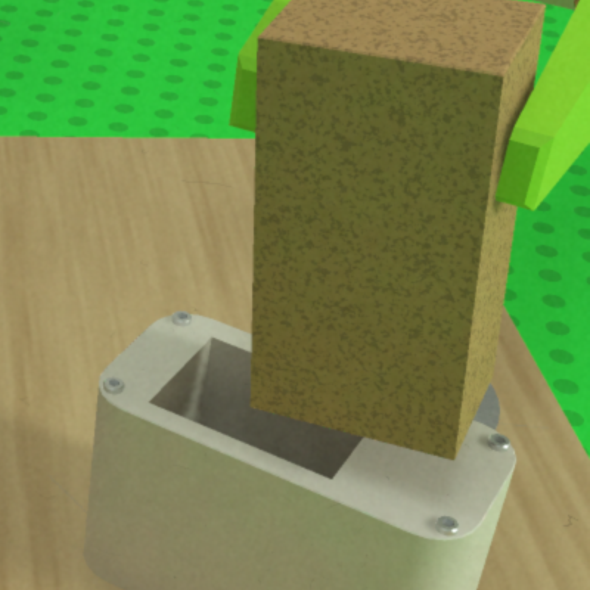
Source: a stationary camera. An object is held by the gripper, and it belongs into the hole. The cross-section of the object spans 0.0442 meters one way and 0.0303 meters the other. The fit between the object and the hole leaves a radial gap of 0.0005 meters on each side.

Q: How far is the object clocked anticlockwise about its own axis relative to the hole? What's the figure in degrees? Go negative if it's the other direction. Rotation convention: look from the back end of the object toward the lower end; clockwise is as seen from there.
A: 5
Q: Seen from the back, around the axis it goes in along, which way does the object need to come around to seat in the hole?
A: Clockwise
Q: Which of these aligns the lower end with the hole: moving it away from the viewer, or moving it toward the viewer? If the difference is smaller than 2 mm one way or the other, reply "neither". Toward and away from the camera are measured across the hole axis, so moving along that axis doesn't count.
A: away
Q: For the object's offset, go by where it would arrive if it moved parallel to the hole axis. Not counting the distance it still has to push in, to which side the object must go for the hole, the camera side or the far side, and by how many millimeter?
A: To the far side, 6.1 mm.
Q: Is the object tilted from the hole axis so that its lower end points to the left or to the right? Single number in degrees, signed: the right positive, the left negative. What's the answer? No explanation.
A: 6
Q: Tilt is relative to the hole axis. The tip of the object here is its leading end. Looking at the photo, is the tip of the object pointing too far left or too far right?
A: It's pointing too far right.
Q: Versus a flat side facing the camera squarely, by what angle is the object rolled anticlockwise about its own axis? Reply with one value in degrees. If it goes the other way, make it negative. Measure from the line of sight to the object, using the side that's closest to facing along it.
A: -15
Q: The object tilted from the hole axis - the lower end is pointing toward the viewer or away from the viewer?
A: away
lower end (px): [372, 392]
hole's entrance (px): [268, 404]
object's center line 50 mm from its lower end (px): [388, 192]
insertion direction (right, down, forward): [-0.06, 0.80, 0.60]
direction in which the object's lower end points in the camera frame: [0.06, 0.80, 0.60]
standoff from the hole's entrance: 13.3 mm
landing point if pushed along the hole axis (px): [361, 440]
